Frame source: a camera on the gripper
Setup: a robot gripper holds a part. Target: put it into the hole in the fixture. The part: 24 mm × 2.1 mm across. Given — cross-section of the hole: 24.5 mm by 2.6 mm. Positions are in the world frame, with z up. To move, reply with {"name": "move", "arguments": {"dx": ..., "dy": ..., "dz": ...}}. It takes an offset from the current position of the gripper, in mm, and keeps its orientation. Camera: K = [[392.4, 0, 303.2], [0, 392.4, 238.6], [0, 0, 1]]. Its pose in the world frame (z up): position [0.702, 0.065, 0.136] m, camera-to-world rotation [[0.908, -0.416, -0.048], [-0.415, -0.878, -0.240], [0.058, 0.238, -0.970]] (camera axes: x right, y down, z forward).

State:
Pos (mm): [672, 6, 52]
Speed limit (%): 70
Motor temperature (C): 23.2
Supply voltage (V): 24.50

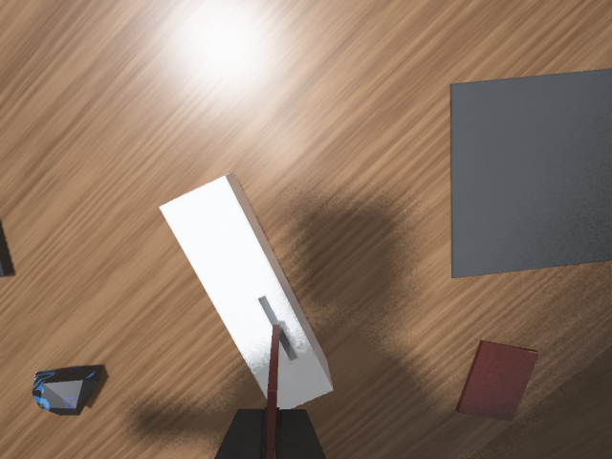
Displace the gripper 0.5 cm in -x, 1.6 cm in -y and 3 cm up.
{"name": "move", "arguments": {"dx": -5, "dy": -16, "dz": 30}}
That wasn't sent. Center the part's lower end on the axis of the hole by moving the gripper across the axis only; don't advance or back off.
{"name": "move", "arguments": {"dx": 3, "dy": 5, "dz": 0}}
